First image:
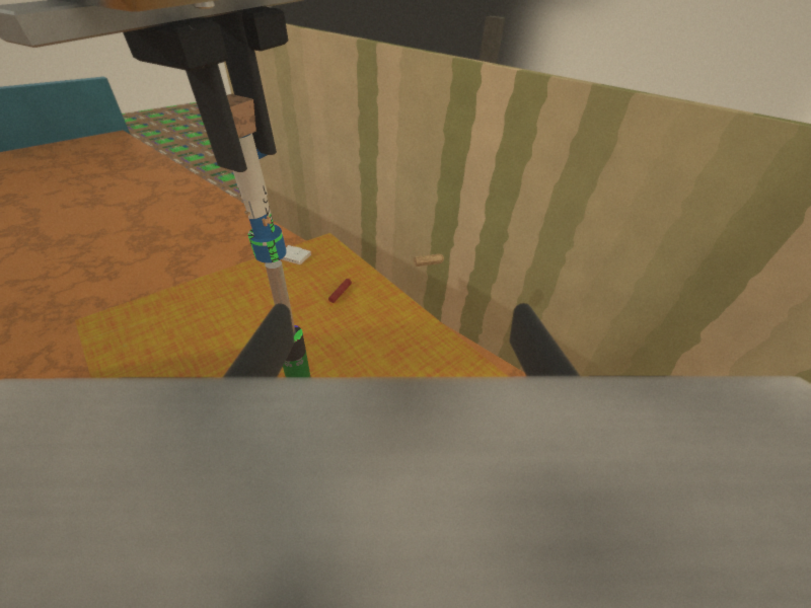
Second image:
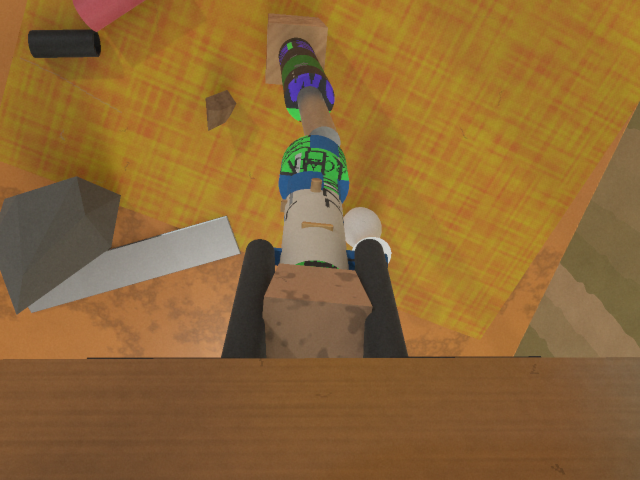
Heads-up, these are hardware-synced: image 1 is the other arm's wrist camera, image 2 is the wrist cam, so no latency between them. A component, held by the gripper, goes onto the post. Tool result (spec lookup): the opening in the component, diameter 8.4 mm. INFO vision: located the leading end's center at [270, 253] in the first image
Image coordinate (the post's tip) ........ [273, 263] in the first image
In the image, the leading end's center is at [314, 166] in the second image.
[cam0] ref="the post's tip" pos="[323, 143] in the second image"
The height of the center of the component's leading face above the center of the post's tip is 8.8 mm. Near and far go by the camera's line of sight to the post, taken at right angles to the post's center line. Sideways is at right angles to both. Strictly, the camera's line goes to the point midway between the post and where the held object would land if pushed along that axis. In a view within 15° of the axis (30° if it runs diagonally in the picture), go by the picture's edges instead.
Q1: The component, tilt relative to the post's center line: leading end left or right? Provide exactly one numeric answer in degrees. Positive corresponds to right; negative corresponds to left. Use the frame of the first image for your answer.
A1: 3
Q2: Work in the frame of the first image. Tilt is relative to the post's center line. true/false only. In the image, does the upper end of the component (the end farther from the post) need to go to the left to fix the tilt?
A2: false
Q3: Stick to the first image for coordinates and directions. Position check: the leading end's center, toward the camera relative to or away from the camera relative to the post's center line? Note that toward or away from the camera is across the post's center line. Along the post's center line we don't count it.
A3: toward
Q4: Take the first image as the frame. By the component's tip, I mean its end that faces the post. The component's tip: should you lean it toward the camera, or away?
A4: toward
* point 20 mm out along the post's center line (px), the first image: [265, 228]
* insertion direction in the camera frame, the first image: [-0.06, 0.75, 0.66]
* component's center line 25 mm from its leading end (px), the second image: [313, 208]
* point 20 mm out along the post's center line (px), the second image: [331, 169]
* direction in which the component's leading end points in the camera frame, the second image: [-0.01, -0.43, 0.90]
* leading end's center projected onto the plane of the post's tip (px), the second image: [311, 154]
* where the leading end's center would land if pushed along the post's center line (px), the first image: [274, 268]
